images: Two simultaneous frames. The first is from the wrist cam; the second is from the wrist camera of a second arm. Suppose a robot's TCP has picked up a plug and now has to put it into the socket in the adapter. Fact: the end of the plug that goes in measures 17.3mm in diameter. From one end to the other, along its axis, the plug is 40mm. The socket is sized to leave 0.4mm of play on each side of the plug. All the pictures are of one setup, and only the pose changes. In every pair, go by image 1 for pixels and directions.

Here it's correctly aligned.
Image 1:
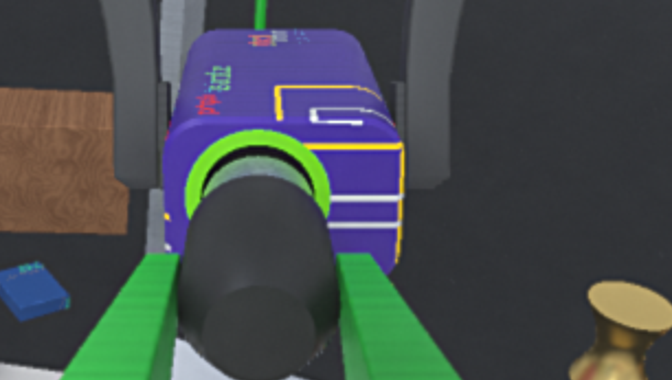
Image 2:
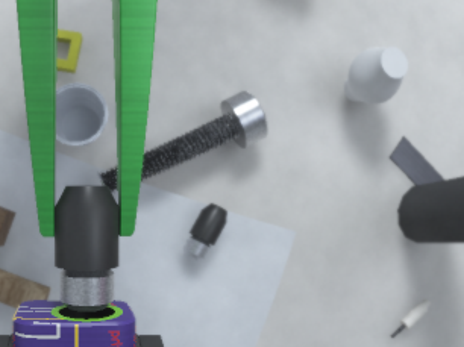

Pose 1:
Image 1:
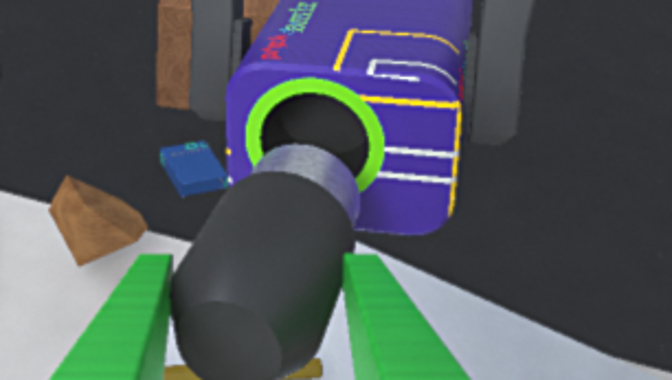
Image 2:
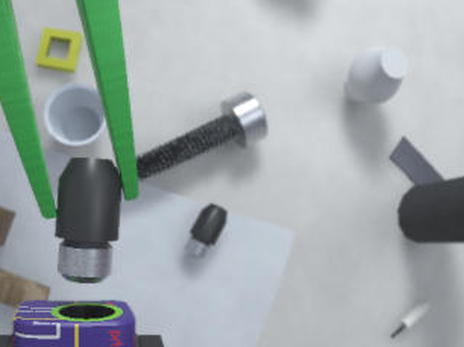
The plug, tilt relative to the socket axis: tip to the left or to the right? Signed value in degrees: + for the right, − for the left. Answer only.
+3
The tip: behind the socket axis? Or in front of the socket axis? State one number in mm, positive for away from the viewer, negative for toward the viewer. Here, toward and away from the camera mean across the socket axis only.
+1.8
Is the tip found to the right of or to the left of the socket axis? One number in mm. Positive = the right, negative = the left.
+1.5
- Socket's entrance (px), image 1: [314, 143]
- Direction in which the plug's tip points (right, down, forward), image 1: [0.29, -0.43, 0.86]

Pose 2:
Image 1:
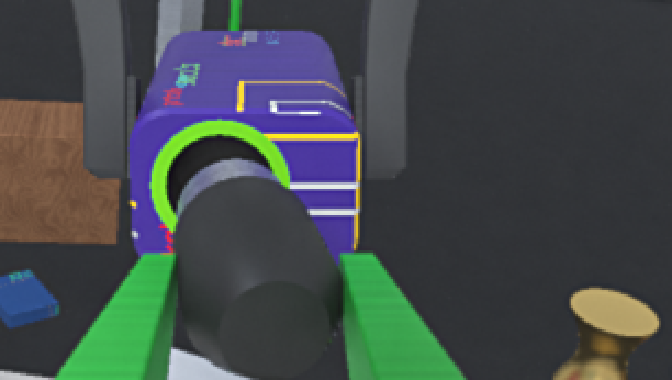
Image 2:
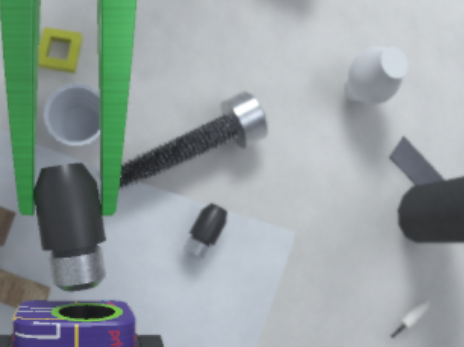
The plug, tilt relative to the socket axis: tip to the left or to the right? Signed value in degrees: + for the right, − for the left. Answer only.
-9
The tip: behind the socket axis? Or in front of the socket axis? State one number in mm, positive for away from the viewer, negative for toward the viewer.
-0.2
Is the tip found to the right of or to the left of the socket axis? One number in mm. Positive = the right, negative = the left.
+2.0
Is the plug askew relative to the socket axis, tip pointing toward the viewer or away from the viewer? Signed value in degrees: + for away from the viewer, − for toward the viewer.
+1
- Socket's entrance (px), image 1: [220, 186]
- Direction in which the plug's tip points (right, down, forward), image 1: [-0.15, -0.30, 0.94]
